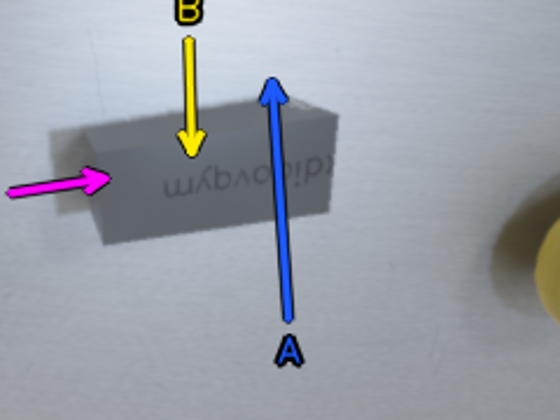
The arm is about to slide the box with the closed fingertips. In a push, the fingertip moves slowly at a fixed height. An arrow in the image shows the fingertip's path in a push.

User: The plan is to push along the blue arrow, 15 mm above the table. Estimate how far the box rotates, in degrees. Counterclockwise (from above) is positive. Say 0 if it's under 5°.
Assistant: 57
